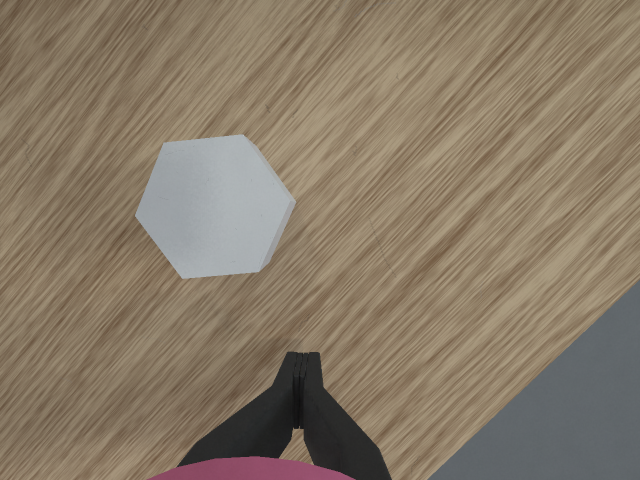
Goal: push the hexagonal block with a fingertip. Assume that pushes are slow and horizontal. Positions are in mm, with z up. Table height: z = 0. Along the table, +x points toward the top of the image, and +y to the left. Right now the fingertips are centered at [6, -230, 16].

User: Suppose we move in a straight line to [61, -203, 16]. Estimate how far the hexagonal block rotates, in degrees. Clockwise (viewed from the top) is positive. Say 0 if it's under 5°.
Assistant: 0
